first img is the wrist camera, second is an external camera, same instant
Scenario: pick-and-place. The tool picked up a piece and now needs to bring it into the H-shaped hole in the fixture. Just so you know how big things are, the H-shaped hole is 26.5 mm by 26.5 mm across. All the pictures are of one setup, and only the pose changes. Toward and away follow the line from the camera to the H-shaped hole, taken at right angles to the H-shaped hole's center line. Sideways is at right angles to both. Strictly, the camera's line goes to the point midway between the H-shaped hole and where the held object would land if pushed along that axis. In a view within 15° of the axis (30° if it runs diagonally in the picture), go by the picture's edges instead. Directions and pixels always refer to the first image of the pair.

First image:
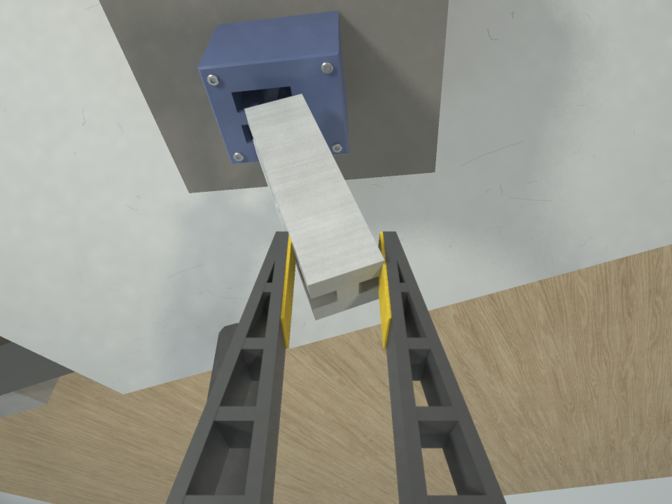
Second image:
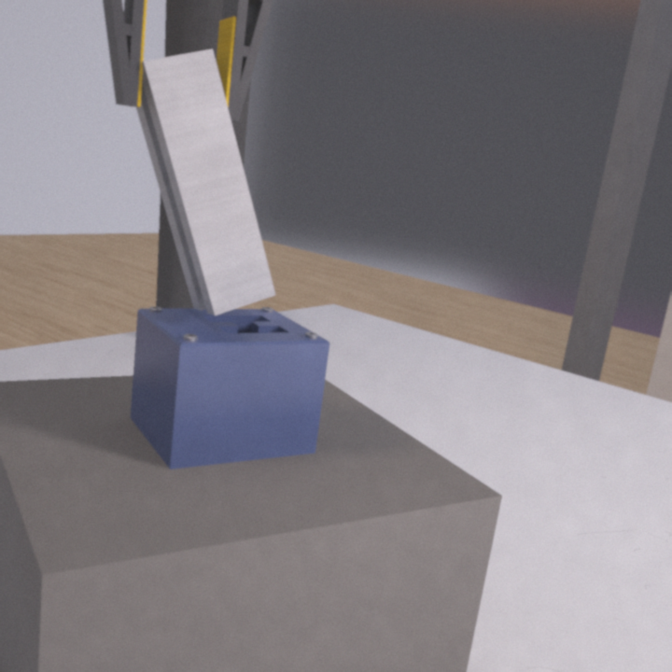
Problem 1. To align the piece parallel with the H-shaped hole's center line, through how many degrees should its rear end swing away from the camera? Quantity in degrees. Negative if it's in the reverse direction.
-2

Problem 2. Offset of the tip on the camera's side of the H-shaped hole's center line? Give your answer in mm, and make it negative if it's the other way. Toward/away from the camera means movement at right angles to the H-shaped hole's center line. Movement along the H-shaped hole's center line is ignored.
+3
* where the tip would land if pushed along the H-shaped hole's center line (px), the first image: (280, 114)
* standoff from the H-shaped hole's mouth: 9 mm

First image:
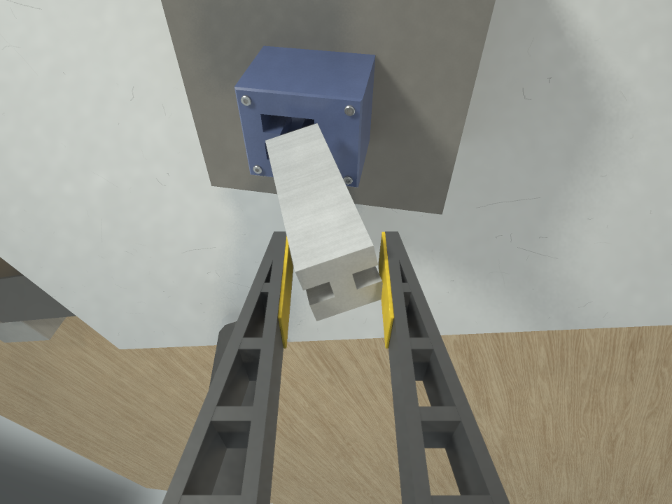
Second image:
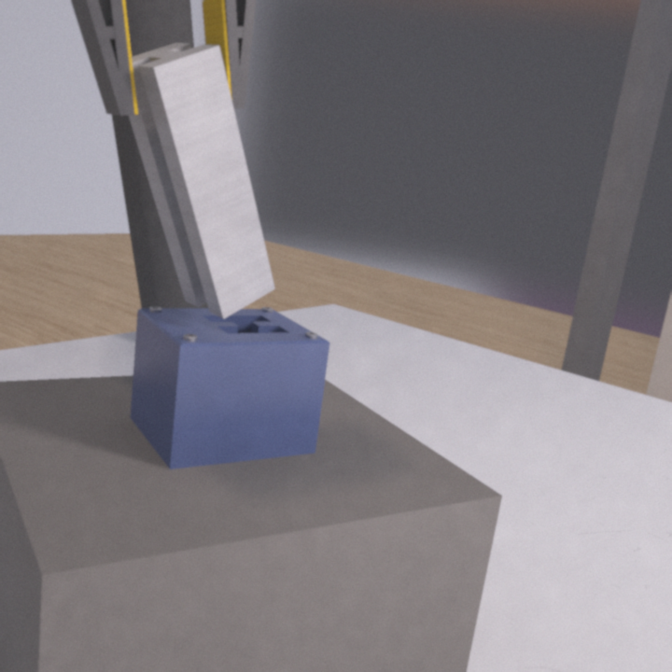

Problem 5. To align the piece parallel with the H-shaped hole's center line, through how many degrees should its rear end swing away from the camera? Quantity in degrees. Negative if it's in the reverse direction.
+17

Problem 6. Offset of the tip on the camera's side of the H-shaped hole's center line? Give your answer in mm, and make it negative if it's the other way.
+4
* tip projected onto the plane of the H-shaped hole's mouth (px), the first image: (304, 141)
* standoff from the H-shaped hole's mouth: 12 mm

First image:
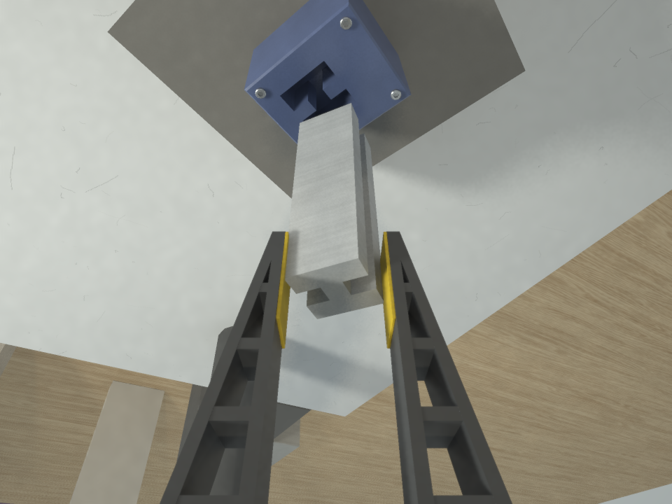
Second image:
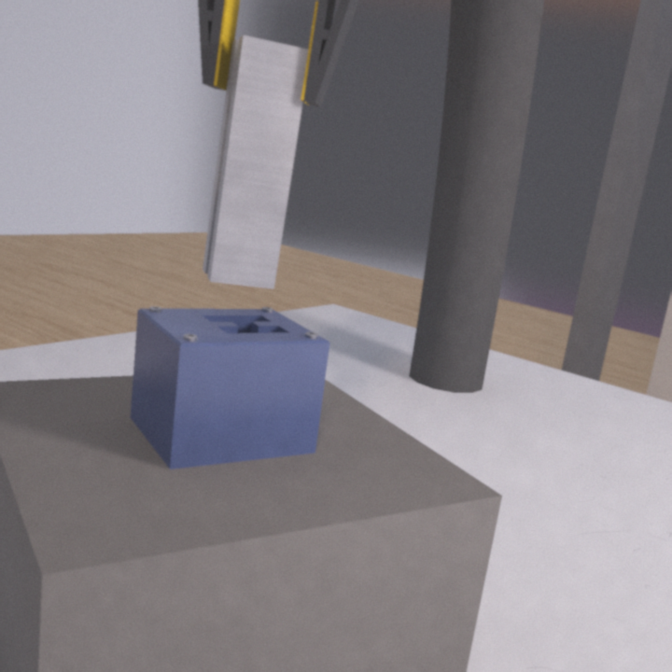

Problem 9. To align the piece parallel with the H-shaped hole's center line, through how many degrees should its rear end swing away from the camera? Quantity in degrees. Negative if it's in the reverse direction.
-1

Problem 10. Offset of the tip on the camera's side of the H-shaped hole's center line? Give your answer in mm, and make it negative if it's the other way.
-10
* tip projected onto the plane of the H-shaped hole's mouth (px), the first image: (334, 118)
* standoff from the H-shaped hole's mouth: 16 mm

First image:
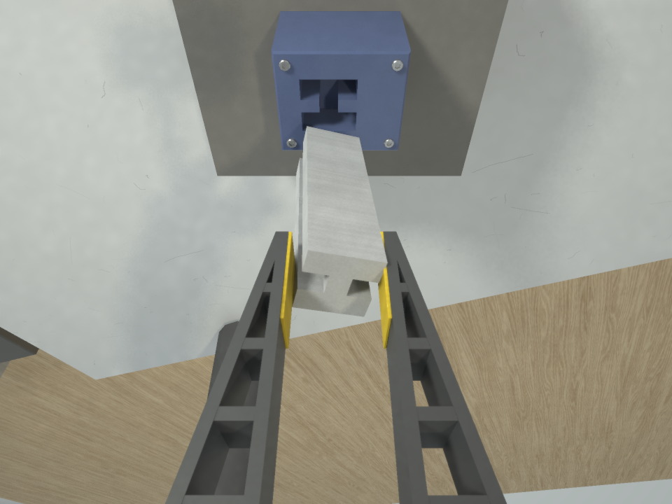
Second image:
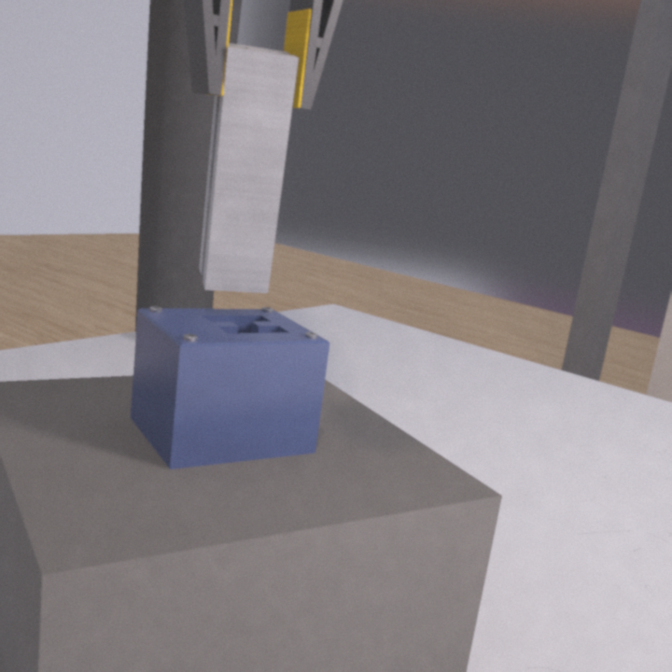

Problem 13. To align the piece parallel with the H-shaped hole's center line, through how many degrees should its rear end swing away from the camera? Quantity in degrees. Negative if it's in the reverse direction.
+9

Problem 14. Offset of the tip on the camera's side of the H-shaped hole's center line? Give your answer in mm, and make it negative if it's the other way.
-18
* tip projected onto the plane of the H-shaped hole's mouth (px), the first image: (327, 140)
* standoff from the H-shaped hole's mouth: 14 mm

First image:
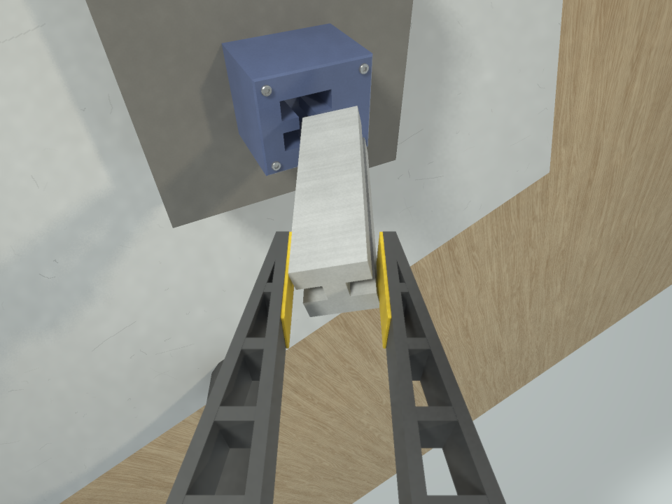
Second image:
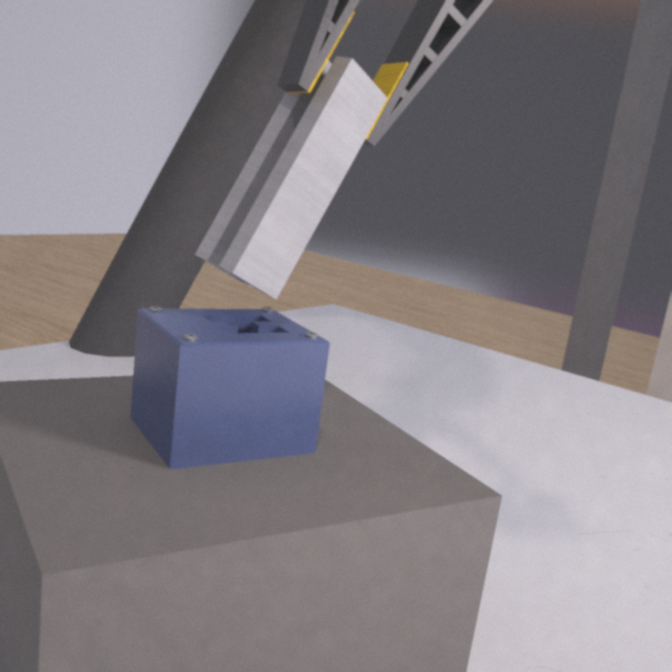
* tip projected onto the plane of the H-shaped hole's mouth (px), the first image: (319, 117)
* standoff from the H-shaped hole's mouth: 19 mm

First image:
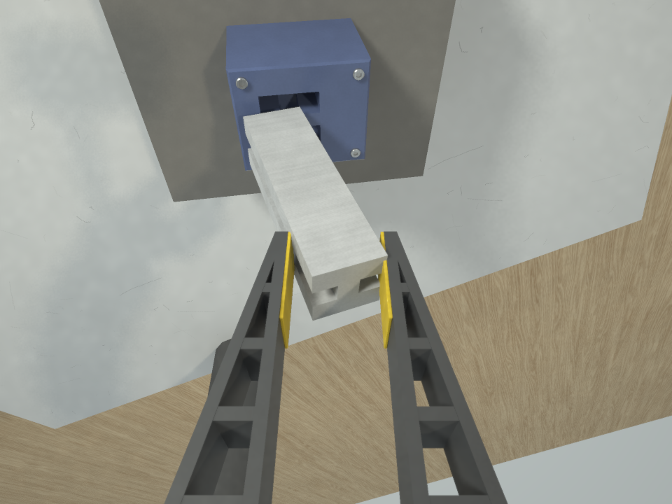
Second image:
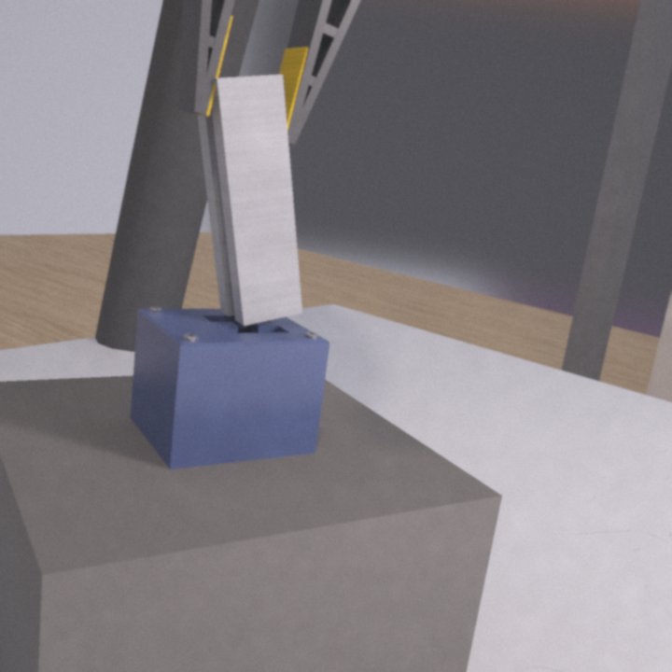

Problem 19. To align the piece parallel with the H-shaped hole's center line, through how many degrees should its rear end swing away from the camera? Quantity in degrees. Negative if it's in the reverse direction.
-3

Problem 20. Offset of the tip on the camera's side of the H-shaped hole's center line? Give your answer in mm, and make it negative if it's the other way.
-4
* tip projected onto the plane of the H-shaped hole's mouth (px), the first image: (273, 132)
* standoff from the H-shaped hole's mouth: 4 mm
